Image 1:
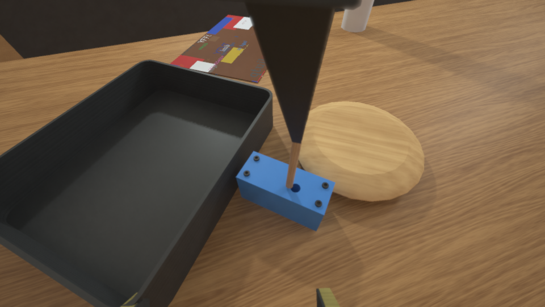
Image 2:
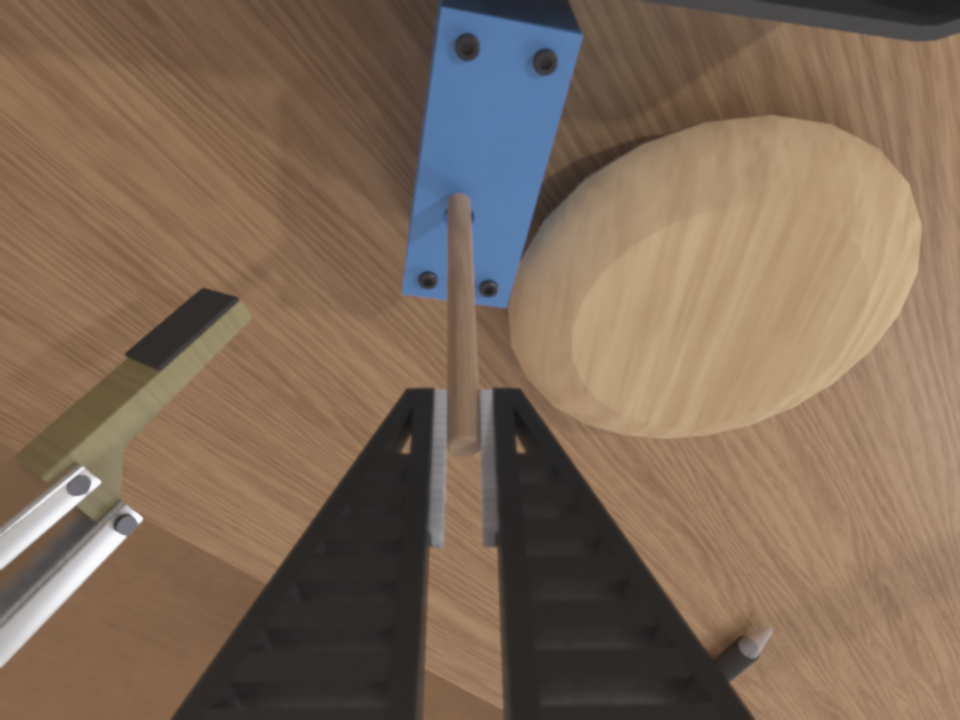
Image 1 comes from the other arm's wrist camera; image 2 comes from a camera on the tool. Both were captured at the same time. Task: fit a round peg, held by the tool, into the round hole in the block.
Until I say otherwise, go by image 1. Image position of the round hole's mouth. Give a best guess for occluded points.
(295, 188)

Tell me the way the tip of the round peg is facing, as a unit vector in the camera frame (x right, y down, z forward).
[-0.03, 0.61, 0.79]

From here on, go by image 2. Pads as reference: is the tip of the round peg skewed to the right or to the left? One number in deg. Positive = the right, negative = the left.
-1

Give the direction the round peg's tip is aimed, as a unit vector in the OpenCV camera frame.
[-0.03, -0.71, 0.71]

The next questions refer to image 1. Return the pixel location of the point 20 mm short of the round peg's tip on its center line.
(292, 168)

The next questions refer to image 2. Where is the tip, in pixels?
(458, 202)

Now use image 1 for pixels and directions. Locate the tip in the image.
(289, 185)

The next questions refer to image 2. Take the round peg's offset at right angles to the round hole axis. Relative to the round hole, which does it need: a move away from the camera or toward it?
away

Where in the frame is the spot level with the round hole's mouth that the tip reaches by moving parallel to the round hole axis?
(458, 199)

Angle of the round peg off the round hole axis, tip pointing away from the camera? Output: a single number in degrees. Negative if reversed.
-2

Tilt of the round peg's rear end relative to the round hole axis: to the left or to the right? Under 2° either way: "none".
none

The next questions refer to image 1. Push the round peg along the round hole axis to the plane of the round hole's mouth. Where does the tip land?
(289, 186)

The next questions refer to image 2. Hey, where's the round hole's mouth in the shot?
(458, 217)

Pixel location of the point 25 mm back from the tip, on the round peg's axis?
(460, 277)

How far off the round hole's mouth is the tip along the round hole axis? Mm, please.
1.1 mm

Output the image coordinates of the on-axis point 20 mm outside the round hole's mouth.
(458, 272)

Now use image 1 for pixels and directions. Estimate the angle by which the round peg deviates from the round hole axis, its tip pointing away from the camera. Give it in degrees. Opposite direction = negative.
0
